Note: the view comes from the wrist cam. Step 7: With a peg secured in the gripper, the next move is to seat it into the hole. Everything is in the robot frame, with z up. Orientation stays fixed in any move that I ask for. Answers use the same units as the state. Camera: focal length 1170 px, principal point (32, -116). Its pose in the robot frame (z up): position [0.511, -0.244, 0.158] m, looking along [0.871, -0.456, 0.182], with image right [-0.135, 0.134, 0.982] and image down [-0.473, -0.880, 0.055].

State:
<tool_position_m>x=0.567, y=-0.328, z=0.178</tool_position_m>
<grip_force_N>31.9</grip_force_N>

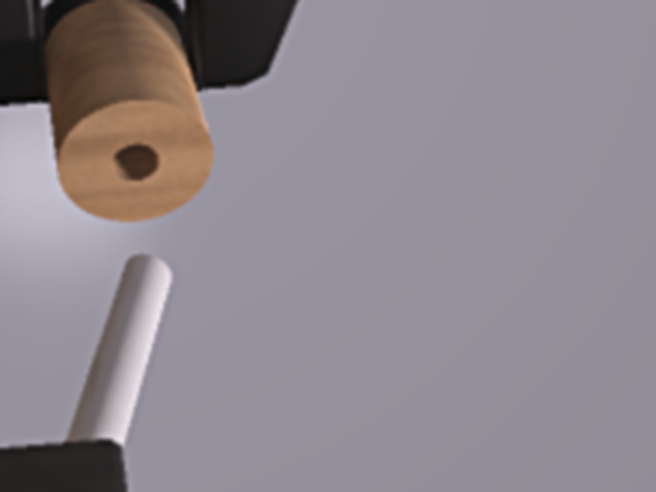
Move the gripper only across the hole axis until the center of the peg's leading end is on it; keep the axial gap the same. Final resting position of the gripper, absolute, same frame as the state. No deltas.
x=0.567, y=-0.330, z=0.179
